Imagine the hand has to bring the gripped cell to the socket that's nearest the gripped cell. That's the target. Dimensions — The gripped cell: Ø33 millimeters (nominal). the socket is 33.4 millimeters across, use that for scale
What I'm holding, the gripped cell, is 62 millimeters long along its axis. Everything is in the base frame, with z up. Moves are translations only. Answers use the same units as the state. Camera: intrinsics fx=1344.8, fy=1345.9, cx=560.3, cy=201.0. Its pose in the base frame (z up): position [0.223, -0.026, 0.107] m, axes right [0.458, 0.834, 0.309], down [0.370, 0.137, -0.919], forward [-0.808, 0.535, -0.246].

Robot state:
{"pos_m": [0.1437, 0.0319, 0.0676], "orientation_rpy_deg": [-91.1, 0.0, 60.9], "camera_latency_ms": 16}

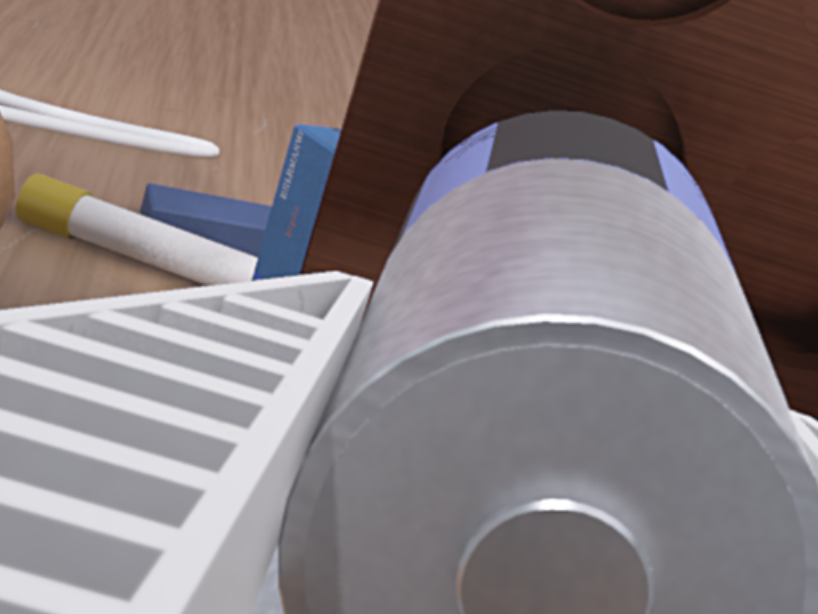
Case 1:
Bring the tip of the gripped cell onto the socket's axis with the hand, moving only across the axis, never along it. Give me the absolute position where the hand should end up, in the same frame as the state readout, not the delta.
[0.1437, 0.0319, 0.0676]
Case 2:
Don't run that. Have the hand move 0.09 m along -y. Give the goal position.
[0.1437, -0.0581, 0.0676]
